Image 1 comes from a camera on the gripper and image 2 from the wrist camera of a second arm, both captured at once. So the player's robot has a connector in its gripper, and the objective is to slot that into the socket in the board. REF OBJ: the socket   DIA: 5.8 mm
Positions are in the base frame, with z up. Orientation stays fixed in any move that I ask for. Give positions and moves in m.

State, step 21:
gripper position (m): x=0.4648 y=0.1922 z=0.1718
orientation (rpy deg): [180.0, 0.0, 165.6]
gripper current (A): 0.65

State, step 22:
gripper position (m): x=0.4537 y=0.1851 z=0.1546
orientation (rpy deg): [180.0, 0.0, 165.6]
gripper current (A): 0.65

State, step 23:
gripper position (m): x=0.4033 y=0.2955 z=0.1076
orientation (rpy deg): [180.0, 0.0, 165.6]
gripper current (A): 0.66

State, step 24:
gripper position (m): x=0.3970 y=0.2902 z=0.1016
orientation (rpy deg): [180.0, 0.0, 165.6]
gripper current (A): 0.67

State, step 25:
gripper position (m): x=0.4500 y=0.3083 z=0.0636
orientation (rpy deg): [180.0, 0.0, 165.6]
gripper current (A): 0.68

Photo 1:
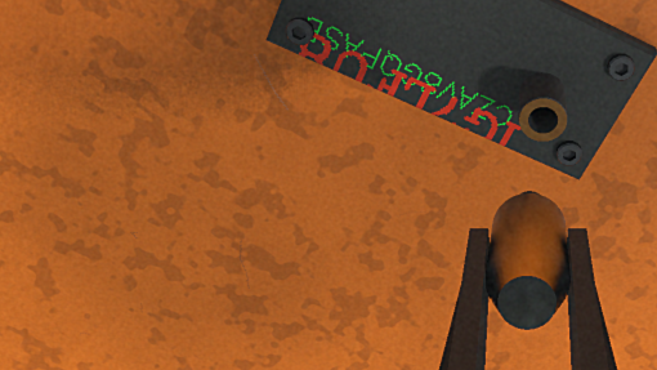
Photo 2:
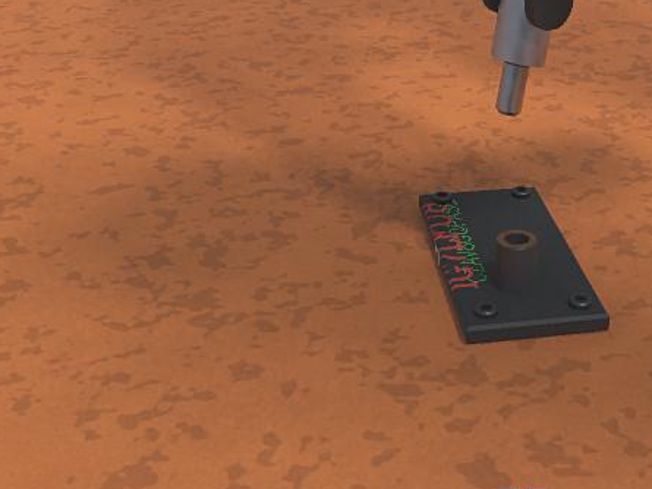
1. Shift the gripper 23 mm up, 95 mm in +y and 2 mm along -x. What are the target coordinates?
x=0.4480 y=0.4033 z=0.0866
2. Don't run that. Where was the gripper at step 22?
x=0.4537 y=0.1851 z=0.1546
